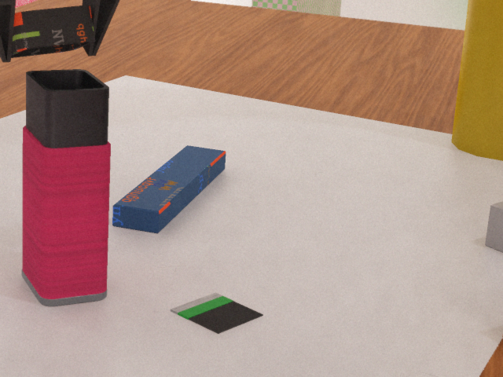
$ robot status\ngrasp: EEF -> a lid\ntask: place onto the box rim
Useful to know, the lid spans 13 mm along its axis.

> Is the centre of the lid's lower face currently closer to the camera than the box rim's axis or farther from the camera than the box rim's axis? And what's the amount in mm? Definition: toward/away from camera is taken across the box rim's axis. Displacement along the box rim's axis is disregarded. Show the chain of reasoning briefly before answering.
Lower end at (47, 50), box rim at (67, 79)
Gap along the axis ≈ 8.0 mm
Pushed straight on, it lands at (47, 70)
Its miss has a component of 8.6 px farther from the camera
Scale that way ≈ 0.62 px/mm
Offset = 8.6 / 0.62 = 13.9 mm
So: Farther, 13.9 mm
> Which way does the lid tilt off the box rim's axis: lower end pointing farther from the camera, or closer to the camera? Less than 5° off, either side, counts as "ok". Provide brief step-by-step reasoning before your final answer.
Lower end at (47, 50)
10 mm back along its center line: (43, 24)
If it were straight, that would be at (48, 24)
The difference has a component of 1.4 px farther from the camera
At about 0.51 px/mm, that's 1.4 / 0.51 = 2.7 mm
Its back end leans asin(2.7 / 10) = 16° that way, so its lower end points closer to the camera
So: Closer
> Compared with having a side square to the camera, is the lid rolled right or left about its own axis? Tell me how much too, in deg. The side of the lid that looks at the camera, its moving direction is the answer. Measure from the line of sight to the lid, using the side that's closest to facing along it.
Right, 15°
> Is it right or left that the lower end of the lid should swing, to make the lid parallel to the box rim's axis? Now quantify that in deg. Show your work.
Lower end at (47, 50)
10 mm back along its center line: (43, 24)
If it were straight, that would be at (48, 24)
The difference has a component of 4.5 px left
At about 2.69 px/mm, that's 4.5 / 2.69 = 1.7 mm
Its back end leans asin(1.7 / 10) = 10° that way, so its lower end points right
So: Left, 10°
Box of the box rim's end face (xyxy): [23, 68, 112, 91]
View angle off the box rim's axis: 76°
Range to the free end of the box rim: 42.9 cm
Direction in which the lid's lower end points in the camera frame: [0.15, 0.99, 0.07]
